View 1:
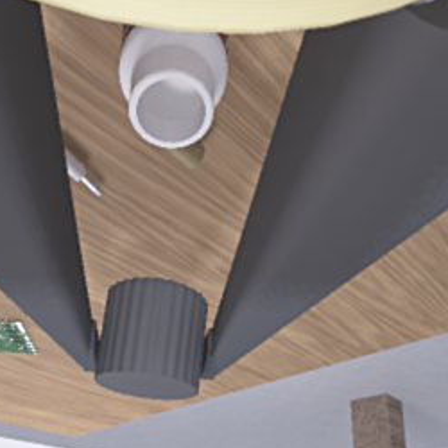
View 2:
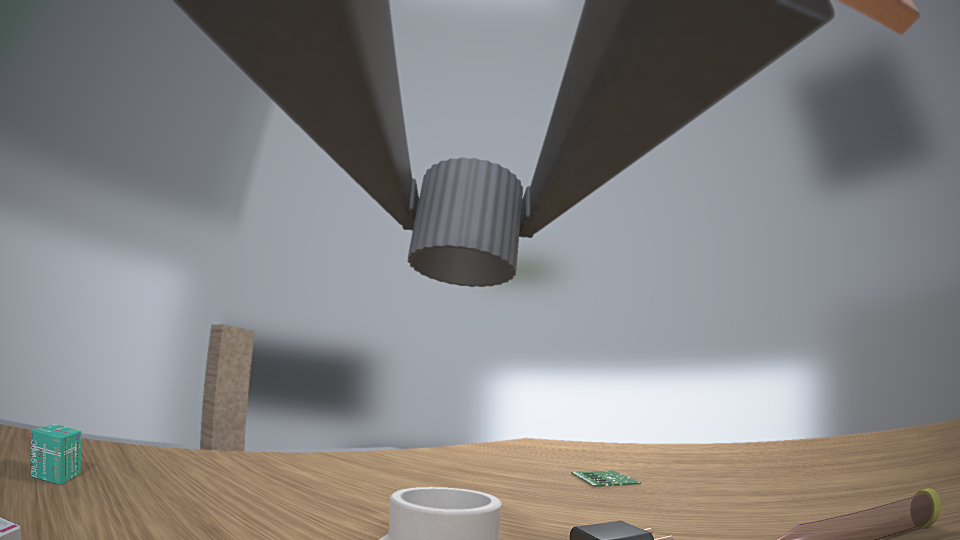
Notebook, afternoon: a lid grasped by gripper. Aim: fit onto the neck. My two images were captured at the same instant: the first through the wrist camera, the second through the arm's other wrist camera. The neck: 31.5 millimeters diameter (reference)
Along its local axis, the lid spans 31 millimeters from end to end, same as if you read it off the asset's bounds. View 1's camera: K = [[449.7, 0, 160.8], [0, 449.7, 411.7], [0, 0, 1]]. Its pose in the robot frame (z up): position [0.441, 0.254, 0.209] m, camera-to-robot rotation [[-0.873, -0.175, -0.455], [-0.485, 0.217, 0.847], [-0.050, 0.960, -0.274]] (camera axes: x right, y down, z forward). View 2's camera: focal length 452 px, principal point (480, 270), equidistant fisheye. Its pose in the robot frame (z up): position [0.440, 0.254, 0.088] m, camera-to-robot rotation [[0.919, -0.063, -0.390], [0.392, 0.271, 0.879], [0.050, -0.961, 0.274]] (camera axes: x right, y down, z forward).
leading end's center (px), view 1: (157, 301)
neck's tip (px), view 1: (171, 113)
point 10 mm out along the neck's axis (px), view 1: (169, 134)
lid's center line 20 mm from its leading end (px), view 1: (150, 355)
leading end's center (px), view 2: (461, 268)
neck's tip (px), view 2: (445, 498)
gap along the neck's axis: 71 mm
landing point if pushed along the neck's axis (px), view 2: (448, 489)
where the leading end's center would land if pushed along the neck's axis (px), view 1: (167, 141)

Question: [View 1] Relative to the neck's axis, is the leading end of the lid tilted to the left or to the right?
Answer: right

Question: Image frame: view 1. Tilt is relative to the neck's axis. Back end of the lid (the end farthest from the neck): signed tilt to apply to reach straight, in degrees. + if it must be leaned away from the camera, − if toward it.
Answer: -5°

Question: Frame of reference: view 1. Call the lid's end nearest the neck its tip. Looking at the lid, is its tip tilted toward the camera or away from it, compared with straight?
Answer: toward

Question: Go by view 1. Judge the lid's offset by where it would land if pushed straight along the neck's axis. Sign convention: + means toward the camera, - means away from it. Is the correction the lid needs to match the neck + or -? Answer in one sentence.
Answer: The correction is +.

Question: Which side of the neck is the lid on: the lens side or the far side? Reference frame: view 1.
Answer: the far side

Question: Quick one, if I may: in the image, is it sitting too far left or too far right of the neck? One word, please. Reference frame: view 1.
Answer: left

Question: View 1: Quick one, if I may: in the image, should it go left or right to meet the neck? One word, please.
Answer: right
